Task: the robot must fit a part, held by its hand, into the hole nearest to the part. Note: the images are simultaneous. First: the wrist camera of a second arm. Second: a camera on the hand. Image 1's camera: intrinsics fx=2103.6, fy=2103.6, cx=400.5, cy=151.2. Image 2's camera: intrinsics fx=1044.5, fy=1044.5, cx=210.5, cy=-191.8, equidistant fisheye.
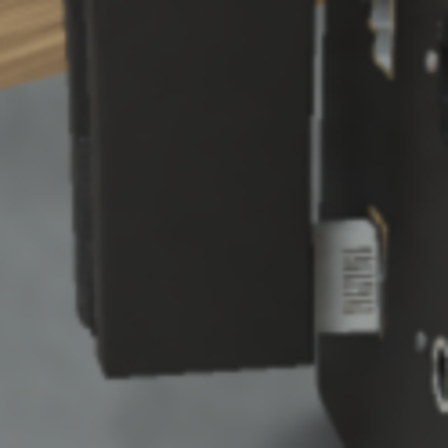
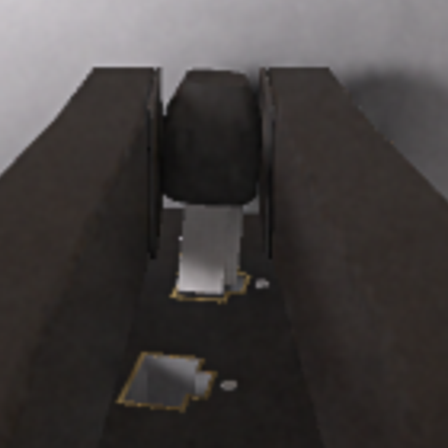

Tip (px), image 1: (373, 274)
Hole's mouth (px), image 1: (376, 270)
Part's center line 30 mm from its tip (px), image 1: (111, 289)
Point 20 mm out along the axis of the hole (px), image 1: (205, 280)
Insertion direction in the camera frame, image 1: [0.97, -0.04, 0.23]
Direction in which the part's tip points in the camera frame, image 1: [0.99, -0.05, 0.15]
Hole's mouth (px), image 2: (206, 281)
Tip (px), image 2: (199, 277)
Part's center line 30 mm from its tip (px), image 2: (215, 94)
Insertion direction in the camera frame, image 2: [0.00, 1.00, 0.00]
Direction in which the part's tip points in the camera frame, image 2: [-0.08, 1.00, -0.02]
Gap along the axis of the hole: 0.6 mm
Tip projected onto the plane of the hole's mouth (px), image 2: (199, 280)
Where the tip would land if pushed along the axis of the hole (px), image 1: (378, 274)

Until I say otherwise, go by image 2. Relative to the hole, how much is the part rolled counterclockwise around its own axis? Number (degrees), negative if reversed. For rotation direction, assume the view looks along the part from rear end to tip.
+10

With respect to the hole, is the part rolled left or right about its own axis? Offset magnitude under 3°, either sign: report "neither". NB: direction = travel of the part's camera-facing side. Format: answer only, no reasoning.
Right

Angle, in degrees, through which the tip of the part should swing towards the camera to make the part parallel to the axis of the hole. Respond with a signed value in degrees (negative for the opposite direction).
-1
